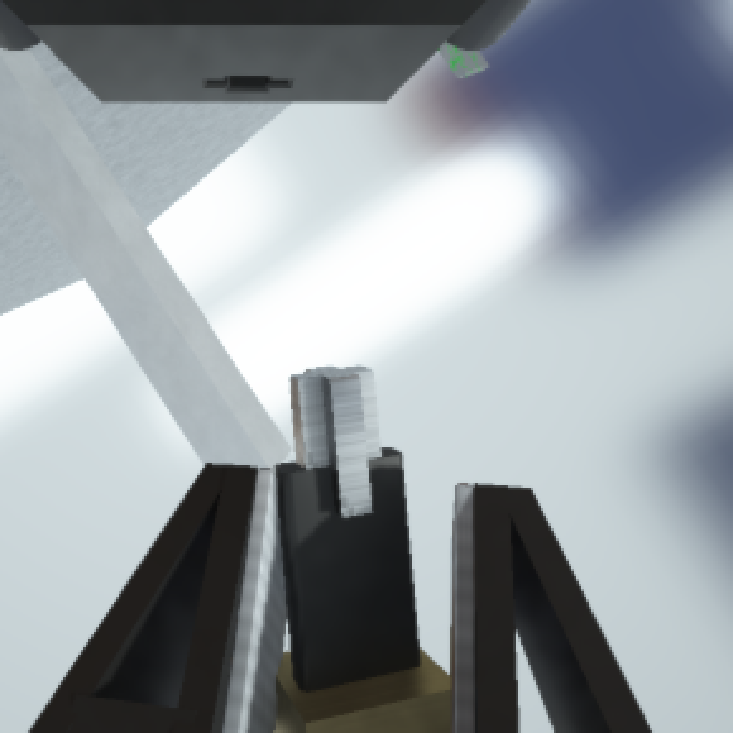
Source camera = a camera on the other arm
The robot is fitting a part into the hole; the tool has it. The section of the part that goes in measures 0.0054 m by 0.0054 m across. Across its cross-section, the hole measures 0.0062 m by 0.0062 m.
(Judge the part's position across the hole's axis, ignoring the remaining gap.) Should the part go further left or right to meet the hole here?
left
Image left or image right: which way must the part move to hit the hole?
Image left
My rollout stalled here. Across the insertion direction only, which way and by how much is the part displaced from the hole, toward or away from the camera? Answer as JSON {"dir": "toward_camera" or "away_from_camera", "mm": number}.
{"dir": "toward_camera", "mm": 5.9}
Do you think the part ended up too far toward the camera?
Yes
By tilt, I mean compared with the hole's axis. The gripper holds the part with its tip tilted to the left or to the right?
The tip is tilted to the left.
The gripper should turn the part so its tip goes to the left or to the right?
So the tip goes to the right.
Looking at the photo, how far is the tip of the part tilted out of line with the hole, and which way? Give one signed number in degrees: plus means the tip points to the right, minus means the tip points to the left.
-5°
